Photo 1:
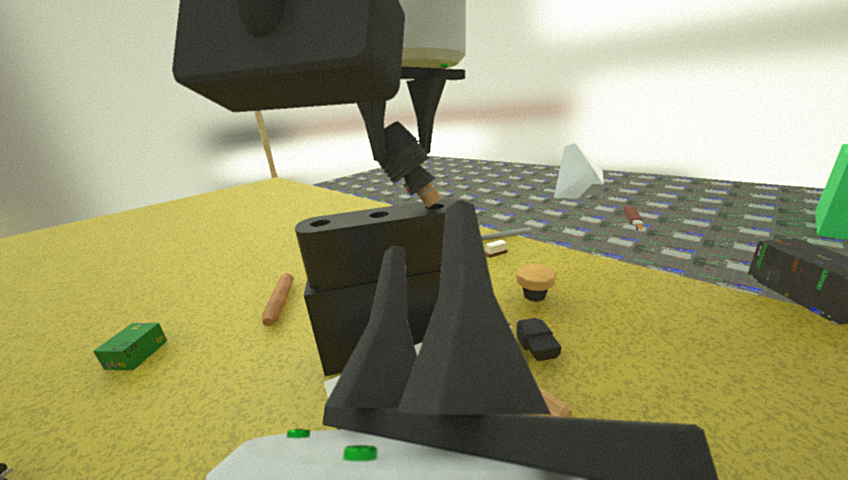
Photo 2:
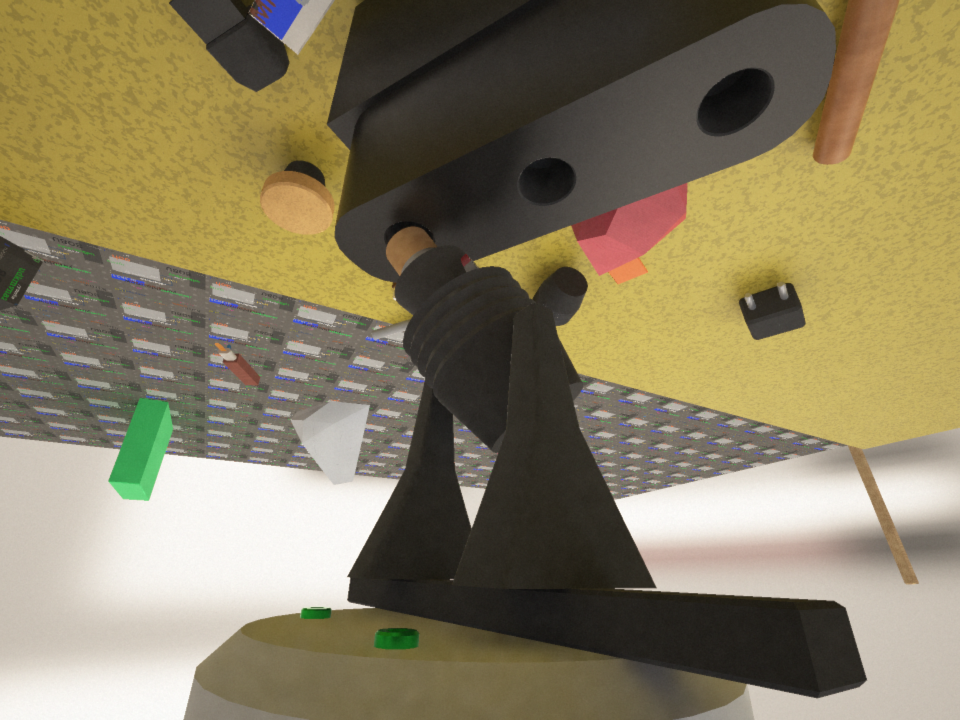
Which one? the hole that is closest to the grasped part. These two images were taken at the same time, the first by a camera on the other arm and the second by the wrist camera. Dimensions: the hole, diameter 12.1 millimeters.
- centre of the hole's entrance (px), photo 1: (434, 206)
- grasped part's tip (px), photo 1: (434, 202)
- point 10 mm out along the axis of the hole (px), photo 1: (433, 191)
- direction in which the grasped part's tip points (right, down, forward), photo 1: [0.59, 0.79, 0.16]
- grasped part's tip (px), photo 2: (406, 245)
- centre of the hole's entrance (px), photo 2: (409, 240)
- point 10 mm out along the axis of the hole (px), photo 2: (407, 271)
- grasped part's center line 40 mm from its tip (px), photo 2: (499, 367)
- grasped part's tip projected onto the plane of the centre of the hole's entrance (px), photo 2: (407, 235)
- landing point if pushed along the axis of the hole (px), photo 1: (434, 207)
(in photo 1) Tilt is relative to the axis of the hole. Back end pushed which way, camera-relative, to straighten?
Toward the camera.
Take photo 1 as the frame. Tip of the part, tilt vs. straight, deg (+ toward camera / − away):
11°
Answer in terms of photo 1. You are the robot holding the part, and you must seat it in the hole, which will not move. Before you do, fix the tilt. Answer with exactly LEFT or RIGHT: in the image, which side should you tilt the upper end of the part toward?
RIGHT
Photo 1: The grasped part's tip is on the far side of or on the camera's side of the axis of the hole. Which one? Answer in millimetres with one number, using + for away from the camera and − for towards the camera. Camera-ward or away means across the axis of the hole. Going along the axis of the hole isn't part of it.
-1.7
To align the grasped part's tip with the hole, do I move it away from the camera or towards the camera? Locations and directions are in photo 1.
away
